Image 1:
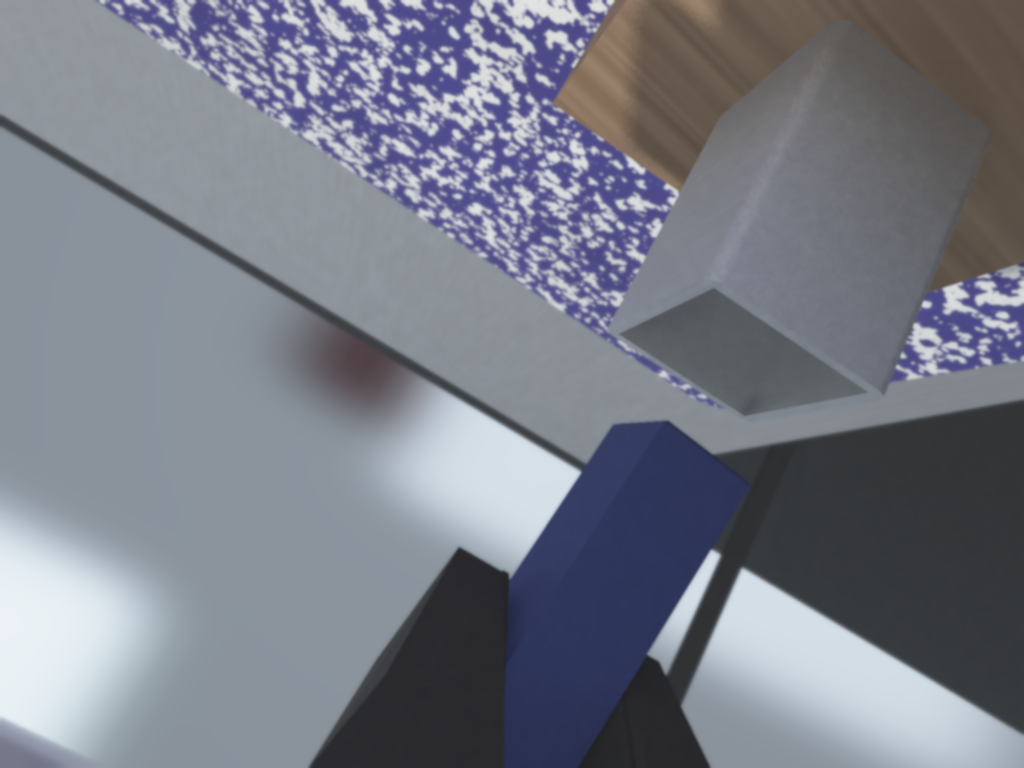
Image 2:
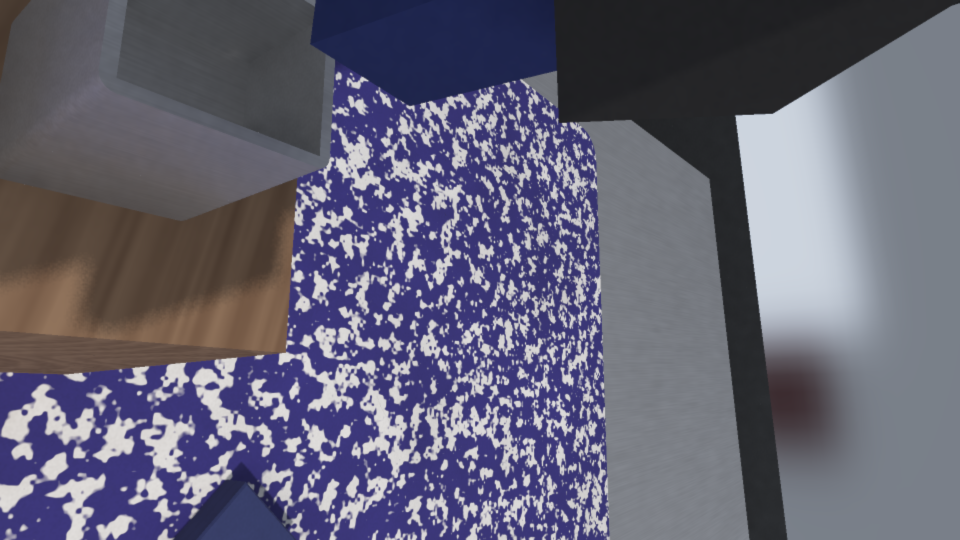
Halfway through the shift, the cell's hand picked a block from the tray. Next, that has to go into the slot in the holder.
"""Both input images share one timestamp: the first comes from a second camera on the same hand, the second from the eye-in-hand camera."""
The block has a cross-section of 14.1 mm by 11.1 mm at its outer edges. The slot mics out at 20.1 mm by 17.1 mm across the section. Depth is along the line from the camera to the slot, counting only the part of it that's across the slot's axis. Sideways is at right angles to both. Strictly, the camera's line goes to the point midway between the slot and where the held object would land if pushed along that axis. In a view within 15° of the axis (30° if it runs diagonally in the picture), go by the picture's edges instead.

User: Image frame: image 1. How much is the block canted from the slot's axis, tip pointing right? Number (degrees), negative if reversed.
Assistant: 7

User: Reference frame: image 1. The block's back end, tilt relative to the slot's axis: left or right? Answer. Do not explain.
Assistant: Left

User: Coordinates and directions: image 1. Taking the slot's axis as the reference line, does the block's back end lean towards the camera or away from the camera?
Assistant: Away

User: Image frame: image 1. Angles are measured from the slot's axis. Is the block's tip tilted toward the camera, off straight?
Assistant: Yes.

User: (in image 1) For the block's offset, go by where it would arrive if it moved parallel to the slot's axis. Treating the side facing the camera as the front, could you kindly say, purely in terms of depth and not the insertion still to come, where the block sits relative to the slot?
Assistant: Behind it

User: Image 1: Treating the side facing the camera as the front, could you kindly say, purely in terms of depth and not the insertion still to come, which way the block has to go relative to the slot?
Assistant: Toward the front
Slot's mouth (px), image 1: (731, 360)
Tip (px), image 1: (679, 450)
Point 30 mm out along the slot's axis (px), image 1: (594, 644)
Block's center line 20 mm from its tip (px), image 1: (575, 611)
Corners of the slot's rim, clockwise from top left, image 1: (618, 334), (713, 287), (868, 392), (744, 415)
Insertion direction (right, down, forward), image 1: [0.47, -0.84, 0.26]
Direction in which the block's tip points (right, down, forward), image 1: [0.56, -0.80, 0.19]
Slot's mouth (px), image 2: (239, 41)
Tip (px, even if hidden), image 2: (366, 28)
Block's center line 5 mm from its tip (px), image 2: (404, 15)
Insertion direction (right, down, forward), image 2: [-0.79, 0.14, 0.60]
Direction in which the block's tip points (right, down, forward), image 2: [-0.84, 0.04, 0.55]
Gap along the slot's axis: 7.6 mm
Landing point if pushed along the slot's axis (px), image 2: (319, 55)
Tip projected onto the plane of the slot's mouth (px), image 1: (708, 389)
